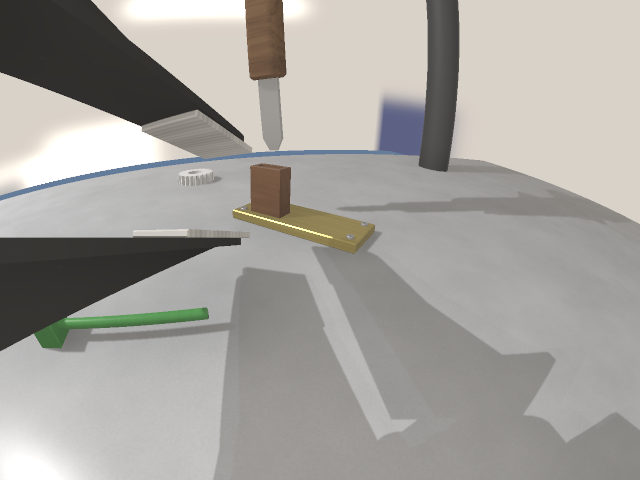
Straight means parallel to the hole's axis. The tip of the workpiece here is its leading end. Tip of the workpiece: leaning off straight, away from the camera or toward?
Away
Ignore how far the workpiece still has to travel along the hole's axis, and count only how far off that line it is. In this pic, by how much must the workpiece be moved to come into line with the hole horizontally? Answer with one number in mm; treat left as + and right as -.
+2.1 mm
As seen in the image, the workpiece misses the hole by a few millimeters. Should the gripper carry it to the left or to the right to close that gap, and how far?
To the left, 2.1 mm
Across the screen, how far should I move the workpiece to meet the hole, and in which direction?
2.1 mm to the left
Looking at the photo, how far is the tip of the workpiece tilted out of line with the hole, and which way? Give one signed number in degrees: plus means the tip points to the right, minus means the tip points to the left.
6°
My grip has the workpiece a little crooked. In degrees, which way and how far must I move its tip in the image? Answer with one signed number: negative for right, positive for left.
6°
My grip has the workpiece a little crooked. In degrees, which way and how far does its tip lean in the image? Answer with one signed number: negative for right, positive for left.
-6°
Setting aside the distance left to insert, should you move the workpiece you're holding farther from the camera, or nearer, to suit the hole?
Nearer
